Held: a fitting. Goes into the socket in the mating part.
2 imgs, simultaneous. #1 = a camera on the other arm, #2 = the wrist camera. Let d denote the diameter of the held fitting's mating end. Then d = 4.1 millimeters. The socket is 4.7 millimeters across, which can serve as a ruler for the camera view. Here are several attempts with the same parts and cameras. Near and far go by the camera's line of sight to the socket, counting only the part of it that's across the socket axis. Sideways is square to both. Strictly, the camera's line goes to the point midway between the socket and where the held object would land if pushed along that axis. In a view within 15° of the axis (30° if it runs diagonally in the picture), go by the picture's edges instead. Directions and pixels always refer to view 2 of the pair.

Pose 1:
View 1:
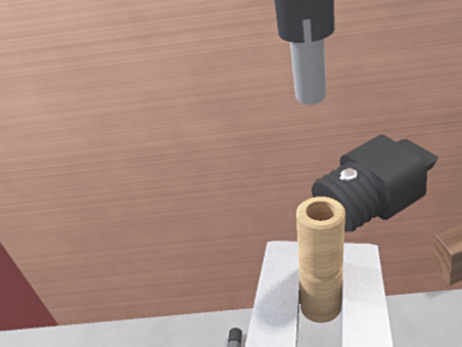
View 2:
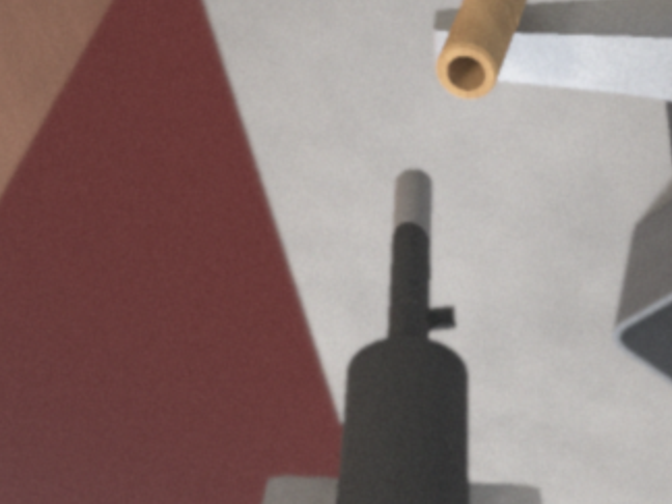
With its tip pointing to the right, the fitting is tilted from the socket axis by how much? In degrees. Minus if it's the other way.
-14
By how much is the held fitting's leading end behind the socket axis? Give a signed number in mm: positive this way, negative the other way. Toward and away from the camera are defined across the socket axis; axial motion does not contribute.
2
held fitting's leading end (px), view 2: [413, 182]
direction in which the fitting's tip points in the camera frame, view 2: [0.05, -0.82, 0.57]

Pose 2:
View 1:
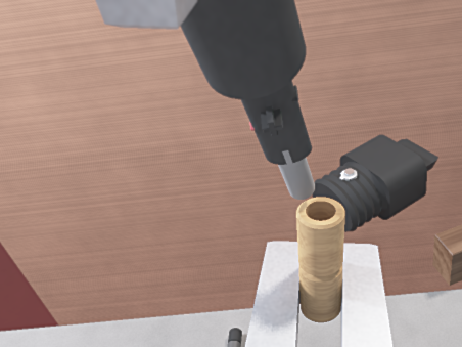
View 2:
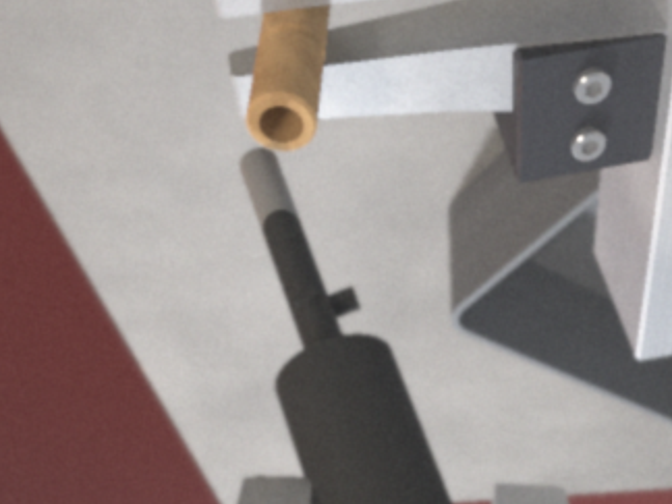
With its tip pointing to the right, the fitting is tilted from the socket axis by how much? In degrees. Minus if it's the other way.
-21
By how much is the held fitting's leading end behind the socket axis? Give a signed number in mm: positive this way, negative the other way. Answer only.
4
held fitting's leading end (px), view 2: [257, 161]
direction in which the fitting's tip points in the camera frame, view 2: [-0.30, -0.84, 0.44]

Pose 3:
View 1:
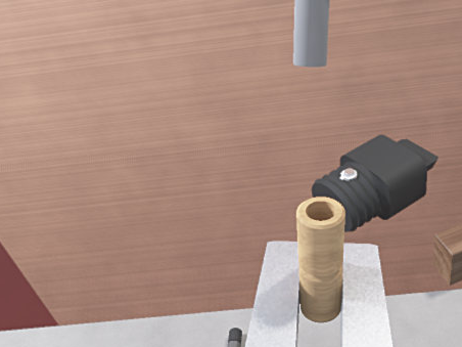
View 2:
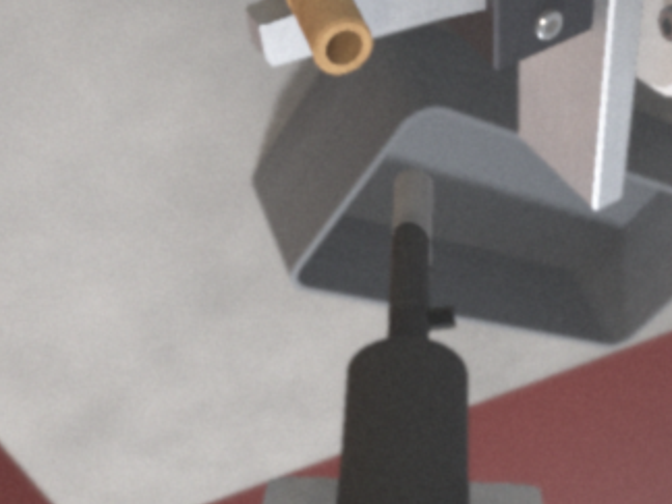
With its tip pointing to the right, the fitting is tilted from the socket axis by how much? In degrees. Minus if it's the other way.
19
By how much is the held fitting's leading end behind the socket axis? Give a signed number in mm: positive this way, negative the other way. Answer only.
1
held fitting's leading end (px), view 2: [413, 182]
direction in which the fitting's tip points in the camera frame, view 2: [0.05, -0.82, 0.57]

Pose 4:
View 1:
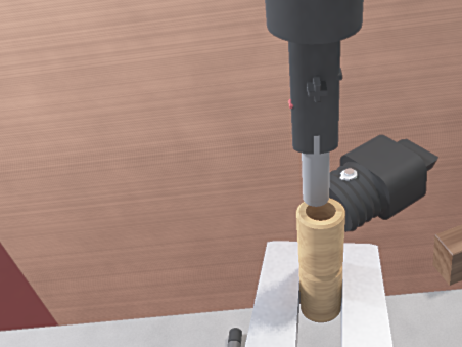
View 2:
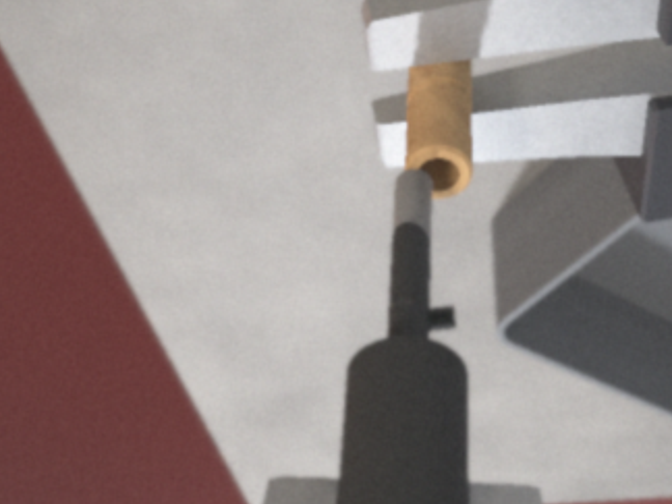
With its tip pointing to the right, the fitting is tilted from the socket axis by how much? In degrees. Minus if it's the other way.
0
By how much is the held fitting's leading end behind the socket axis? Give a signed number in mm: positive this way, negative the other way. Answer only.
1
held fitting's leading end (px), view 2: [413, 182]
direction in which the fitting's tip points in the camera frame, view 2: [0.05, -0.82, 0.57]

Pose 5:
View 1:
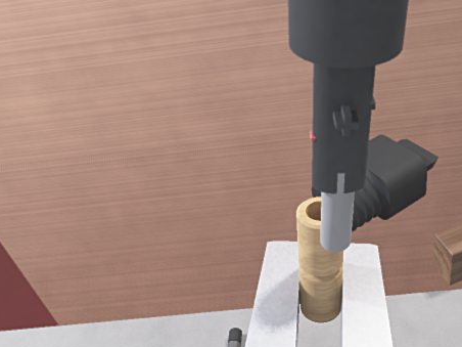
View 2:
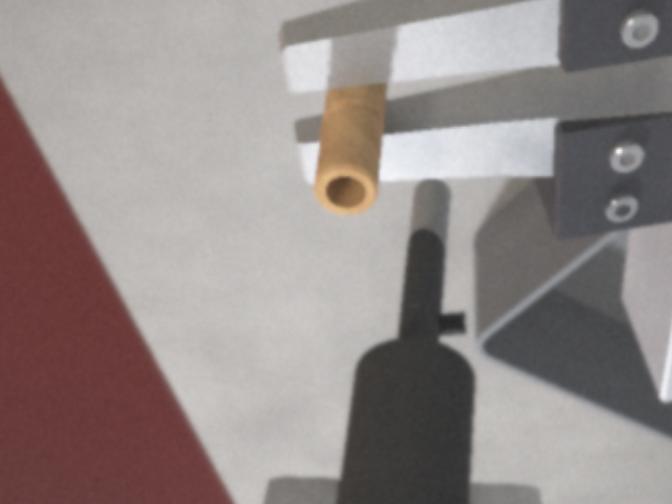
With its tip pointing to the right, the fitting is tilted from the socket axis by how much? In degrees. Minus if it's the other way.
2
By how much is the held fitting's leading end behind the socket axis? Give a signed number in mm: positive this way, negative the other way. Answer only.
-4
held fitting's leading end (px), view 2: [432, 192]
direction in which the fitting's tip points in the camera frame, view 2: [0.10, -0.80, 0.59]
